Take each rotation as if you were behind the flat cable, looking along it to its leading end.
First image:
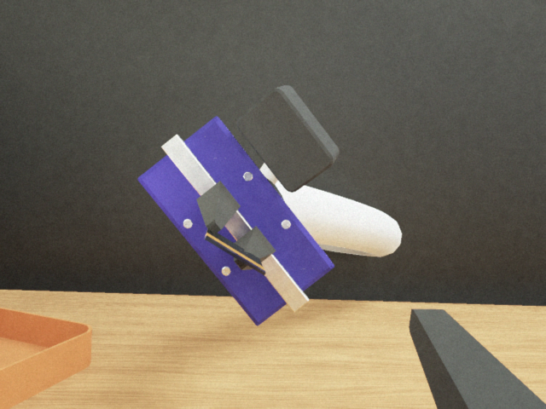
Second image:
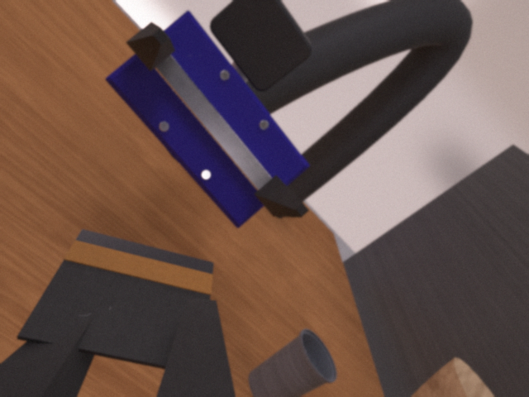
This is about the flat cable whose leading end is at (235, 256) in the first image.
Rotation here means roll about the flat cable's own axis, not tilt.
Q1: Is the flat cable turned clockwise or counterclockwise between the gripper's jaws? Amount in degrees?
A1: Clockwise, 19 degrees

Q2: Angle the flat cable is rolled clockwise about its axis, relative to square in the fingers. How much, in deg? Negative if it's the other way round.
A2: 19
